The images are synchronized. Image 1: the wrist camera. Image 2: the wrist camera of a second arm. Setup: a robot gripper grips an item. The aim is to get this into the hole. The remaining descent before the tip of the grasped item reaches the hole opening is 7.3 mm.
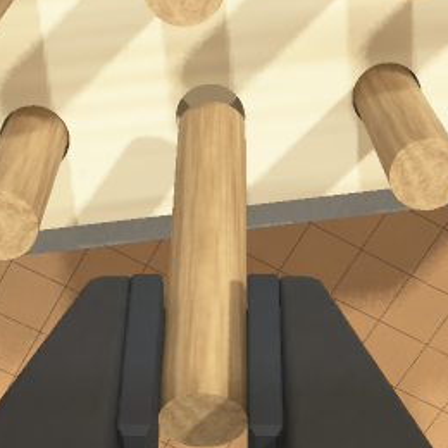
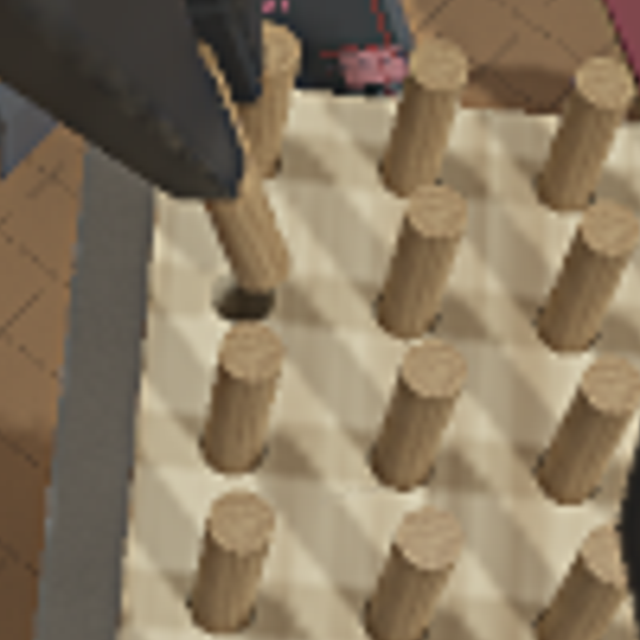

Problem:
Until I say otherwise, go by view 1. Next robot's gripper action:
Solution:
Swing the item's rear end 2.2° right and 18.8° toward the camera, pivoting on its tip. Move the item 1.4 mm away from the camera. Then guide it straight in.
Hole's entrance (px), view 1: (210, 117)
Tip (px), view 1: (212, 128)
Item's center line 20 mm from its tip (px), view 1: (207, 286)
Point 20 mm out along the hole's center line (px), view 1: (212, 195)
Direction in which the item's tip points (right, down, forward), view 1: [0.00, -0.68, 0.73]
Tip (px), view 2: (261, 266)
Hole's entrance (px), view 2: (242, 297)
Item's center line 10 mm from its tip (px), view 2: (239, 210)
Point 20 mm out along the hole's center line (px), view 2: (260, 198)
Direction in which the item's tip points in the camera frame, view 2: [0.28, 0.54, 0.79]
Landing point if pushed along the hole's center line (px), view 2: (255, 300)
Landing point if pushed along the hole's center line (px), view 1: (211, 104)

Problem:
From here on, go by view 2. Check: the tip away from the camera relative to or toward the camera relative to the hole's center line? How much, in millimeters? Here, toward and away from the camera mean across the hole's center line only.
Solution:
Toward, 0.1 mm

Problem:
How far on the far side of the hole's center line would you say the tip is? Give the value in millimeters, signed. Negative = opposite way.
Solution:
-0.1
